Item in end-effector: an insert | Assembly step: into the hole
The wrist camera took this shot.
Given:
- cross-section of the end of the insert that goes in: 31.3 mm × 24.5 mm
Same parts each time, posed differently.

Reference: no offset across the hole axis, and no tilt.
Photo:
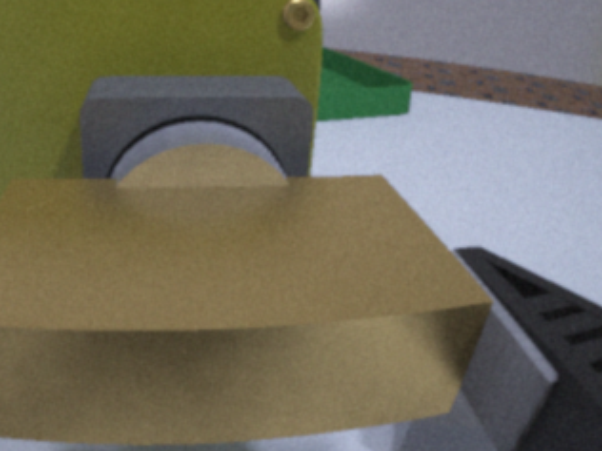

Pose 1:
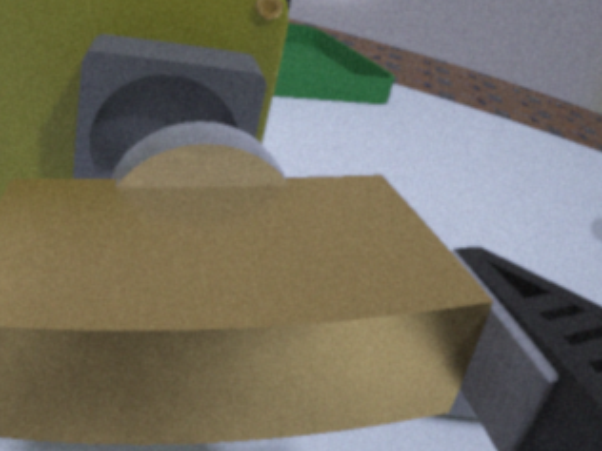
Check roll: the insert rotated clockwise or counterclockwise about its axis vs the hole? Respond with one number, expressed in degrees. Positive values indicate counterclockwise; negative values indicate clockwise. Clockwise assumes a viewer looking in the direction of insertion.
+8
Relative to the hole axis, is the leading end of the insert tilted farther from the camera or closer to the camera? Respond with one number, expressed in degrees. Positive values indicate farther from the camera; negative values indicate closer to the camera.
+5
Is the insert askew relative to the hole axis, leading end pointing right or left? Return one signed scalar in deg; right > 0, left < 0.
-2
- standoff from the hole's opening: 26.2 mm

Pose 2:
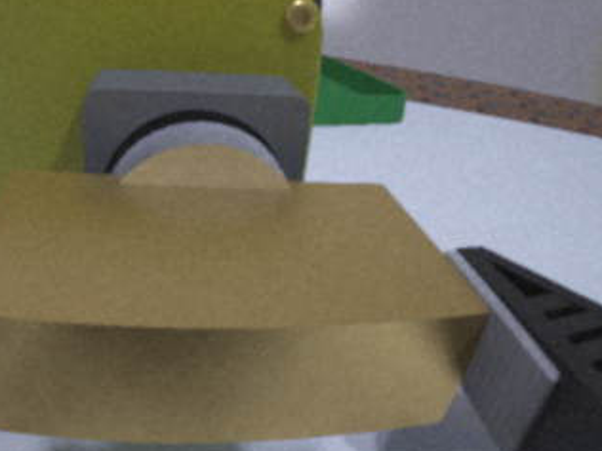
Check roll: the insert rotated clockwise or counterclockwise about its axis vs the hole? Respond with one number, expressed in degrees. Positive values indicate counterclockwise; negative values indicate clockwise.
-1
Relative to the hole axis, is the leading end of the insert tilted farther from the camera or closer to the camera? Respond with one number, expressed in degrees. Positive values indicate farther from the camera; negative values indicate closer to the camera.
0
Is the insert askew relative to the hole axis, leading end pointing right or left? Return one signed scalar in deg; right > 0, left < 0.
0
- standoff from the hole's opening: 2.5 mm

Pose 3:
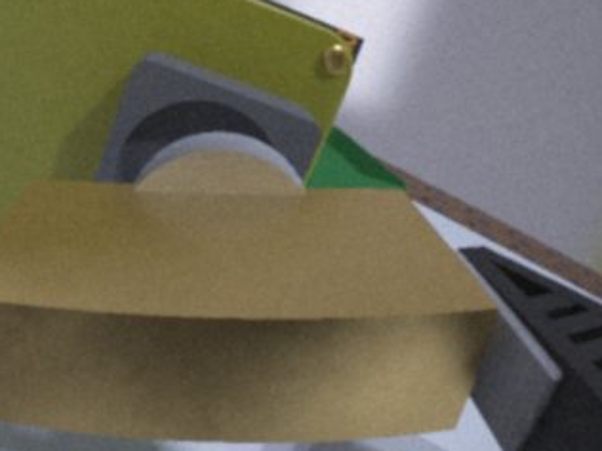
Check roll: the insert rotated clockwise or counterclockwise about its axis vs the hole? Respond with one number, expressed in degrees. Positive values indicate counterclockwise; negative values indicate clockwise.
+20
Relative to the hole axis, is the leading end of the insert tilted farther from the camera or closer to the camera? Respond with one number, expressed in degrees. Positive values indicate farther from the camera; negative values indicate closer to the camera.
0
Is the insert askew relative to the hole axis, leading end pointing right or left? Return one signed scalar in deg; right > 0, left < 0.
0
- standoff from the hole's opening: 13.5 mm

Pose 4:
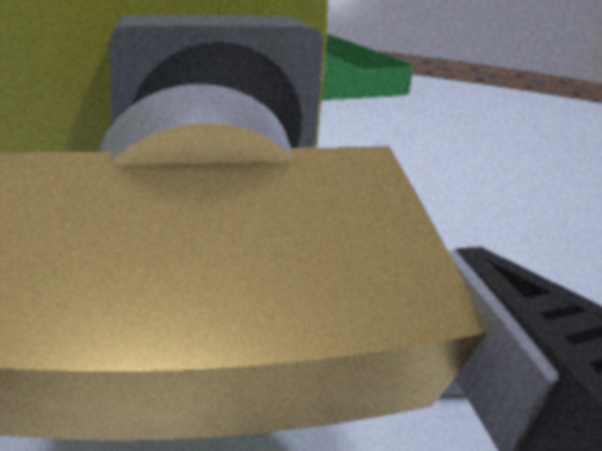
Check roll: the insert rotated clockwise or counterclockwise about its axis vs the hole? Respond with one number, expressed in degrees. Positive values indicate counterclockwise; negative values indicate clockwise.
0
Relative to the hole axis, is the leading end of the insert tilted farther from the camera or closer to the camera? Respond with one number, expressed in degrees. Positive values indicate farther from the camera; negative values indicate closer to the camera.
-15
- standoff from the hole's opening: 11.7 mm
